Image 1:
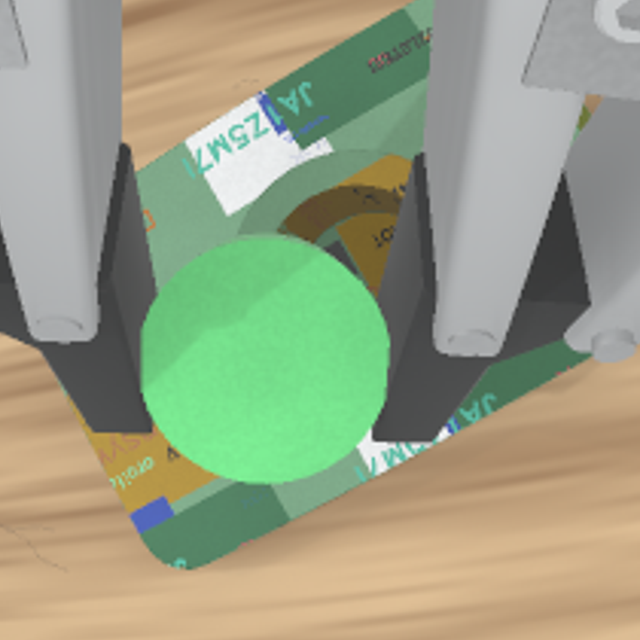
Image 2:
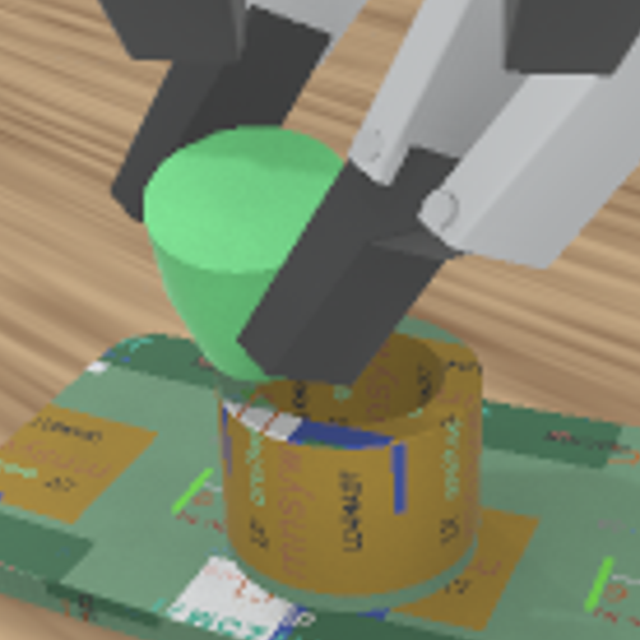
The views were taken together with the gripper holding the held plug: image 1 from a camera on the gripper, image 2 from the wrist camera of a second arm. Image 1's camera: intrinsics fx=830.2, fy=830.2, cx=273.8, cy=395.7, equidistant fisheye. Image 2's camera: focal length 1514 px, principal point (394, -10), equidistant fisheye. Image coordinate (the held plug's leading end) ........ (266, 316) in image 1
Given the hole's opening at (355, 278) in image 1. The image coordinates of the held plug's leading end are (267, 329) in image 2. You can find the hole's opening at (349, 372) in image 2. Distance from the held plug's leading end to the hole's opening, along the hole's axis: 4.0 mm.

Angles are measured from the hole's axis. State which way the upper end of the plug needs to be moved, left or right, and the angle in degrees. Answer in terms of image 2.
Right, 3 degrees
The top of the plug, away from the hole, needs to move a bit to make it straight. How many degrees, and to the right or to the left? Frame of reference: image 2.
3° to the right
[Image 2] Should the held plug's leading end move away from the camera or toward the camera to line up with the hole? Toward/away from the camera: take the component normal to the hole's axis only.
Toward
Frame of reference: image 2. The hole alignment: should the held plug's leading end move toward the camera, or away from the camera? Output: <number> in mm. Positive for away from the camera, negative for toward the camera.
-7.2
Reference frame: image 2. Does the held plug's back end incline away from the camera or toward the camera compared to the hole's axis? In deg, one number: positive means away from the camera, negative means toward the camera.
-19
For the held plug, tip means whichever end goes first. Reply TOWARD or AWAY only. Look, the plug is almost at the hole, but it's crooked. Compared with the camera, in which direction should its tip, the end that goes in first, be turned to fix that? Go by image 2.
TOWARD
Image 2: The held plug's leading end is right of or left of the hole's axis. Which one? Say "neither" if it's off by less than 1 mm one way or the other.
Left
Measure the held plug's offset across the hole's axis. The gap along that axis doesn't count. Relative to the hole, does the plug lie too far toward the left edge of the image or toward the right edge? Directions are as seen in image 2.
It lies too far toward the left edge.
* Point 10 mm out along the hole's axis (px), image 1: (345, 272)
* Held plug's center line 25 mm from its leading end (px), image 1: (264, 358)
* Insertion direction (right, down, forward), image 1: [0.23, -0.06, 0.97]
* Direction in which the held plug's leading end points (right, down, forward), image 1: [0.00, -0.30, 0.95]
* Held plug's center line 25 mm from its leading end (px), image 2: (250, 213)
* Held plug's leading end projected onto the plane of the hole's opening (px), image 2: (268, 351)
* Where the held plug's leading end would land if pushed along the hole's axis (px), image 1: (272, 317)
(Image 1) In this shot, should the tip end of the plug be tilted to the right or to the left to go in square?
It should be tilted to the right.
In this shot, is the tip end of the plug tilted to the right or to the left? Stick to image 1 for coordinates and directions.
It's tilted to the left.
